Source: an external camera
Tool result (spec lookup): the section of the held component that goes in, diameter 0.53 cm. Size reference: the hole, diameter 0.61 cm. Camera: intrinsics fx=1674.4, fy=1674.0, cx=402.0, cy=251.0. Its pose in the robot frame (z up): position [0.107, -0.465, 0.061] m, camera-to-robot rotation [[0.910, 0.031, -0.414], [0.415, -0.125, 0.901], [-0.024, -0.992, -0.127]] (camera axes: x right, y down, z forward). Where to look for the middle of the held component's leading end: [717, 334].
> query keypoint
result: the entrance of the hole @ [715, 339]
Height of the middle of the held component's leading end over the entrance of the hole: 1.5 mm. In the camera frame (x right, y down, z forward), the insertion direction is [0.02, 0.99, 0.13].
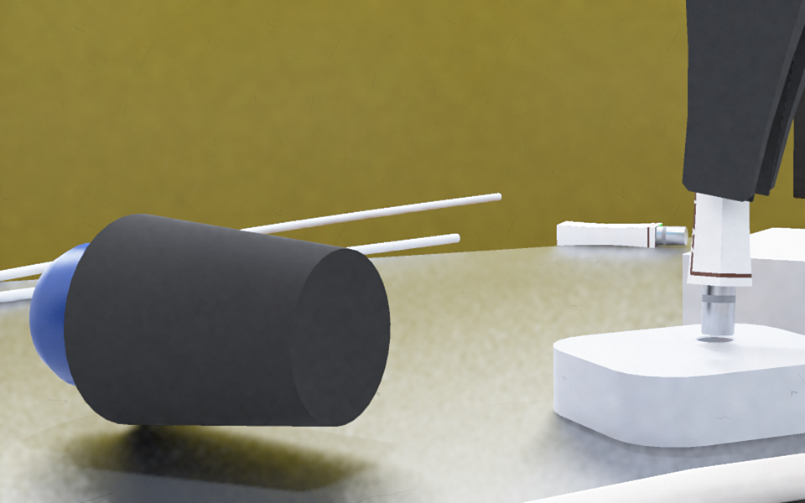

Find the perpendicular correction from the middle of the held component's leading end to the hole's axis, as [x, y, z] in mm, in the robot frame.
[-1.4, 4.0, 0.0]
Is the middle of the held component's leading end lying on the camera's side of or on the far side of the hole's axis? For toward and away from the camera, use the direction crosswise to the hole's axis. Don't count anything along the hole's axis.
camera's side
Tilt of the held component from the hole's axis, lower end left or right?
left
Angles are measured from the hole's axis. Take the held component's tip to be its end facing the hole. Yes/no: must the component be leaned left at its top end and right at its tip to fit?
yes
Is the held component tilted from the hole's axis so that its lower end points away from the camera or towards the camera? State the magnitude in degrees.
6.6 degrees towards
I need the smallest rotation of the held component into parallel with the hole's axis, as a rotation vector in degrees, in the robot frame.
[7, 0, 0]
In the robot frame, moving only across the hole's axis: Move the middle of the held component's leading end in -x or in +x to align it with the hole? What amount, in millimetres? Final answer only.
1.4 mm -x
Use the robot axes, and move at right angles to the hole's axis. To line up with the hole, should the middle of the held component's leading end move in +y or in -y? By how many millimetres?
4.0 mm +y
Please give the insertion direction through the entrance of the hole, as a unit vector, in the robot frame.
[0.00, 0.00, -1.00]
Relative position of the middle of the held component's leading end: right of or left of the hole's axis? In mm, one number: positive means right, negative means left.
0.4
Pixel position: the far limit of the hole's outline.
[715, 335]
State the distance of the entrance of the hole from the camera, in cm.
28.0 cm
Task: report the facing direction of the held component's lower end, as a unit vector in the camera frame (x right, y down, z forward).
[-0.03, 1.00, 0.02]
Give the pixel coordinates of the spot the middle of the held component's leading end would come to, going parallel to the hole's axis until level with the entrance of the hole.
[717, 343]
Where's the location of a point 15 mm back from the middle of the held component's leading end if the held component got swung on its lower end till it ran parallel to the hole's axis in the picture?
[717, 242]
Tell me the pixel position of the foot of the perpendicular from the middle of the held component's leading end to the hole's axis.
[715, 330]
